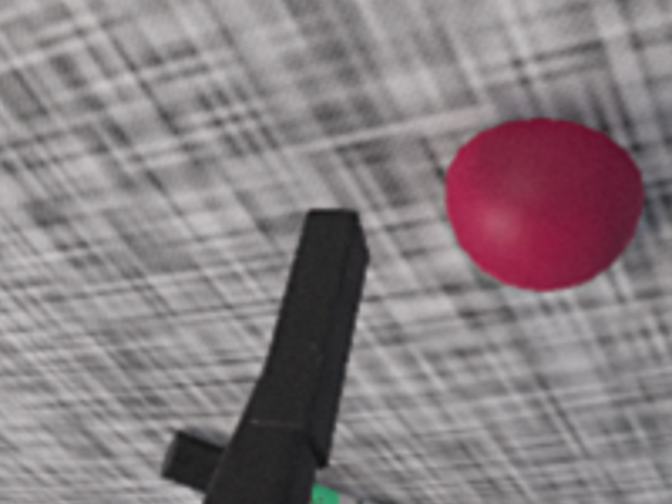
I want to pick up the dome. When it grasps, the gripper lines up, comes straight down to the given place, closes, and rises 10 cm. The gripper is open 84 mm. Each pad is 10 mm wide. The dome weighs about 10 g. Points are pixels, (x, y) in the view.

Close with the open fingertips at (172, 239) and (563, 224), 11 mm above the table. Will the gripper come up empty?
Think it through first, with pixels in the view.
Way in: a finger hits the dome at (567, 264).
Answer: Yes
